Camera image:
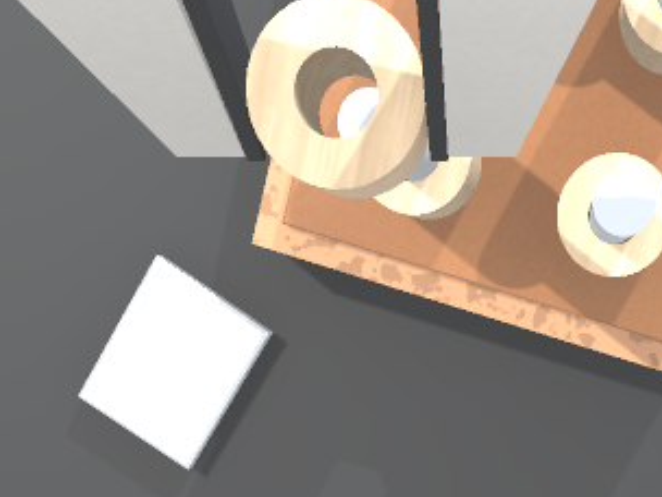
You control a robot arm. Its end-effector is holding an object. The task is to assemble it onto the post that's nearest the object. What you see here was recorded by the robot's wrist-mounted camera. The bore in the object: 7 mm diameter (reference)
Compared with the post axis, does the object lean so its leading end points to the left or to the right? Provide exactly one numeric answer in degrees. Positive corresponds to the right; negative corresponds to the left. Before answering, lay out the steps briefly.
Leading end at [355, 115]
10 mm back along its center line: [346, 104]
If it were straight, that would be at [338, 104]
The difference has a component of 7.5 px to the right
At about 11.16 px/mm, that's 7.5 / 11.16 = 0.7 mm
Its rear end leans asin(0.7 / 10) = 4° that way, so its leading end points to the left
=> -4
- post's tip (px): [369, 122]
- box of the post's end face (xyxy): [337, 87, 400, 156]
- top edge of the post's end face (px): [368, 87]
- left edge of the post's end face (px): [337, 122]
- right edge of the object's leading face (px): [433, 115]
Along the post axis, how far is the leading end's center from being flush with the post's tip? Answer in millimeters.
Unclear from nearly end-on: about 4 to 21 mm. A side view would help.
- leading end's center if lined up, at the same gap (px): [358, 114]
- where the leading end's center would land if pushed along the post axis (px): [367, 123]
